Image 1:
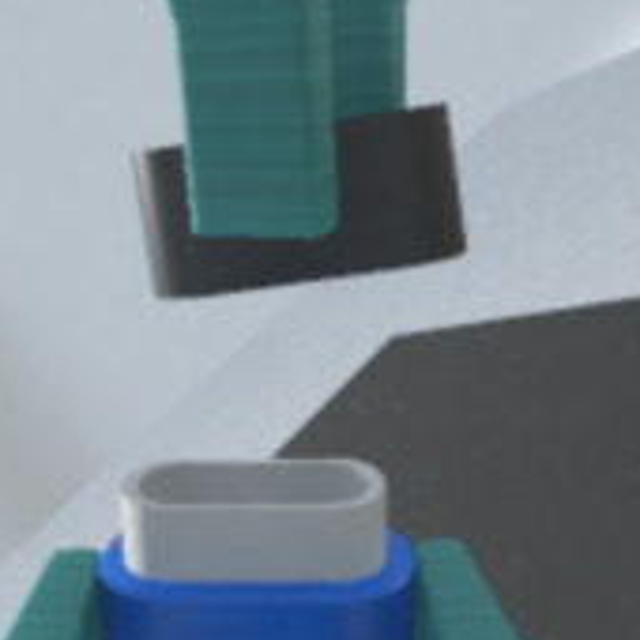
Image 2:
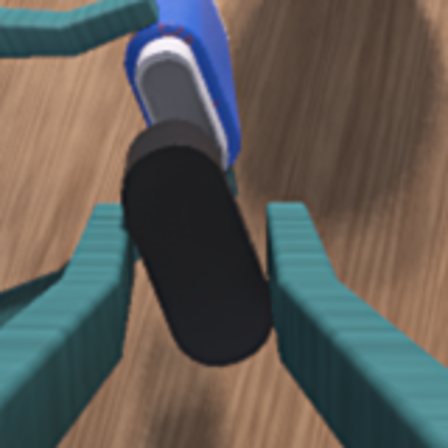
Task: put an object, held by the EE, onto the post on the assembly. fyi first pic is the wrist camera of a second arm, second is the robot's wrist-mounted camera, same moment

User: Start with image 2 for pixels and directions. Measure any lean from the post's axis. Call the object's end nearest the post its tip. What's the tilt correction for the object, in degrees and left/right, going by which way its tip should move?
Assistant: 3° right

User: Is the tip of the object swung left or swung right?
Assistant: It's swung left.

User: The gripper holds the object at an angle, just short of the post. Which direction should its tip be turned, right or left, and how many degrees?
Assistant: Right, 3 degrees

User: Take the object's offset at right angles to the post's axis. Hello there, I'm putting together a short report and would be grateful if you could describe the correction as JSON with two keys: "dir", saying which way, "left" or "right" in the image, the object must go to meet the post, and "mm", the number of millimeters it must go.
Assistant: {"dir": "left", "mm": 3}

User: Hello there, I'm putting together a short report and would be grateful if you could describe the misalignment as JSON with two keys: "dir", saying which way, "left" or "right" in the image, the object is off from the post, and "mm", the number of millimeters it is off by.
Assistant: {"dir": "right", "mm": 3}

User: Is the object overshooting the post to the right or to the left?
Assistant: right

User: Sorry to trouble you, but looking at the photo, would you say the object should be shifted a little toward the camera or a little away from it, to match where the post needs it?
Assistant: toward

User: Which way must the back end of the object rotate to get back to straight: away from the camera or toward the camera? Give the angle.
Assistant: Away from the camera, 9°

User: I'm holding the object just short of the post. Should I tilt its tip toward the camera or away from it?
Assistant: Toward the camera.

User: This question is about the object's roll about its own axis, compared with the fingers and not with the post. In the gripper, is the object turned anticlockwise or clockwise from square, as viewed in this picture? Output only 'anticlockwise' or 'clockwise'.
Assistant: anticlockwise

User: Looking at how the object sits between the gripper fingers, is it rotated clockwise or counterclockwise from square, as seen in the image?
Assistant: Counterclockwise
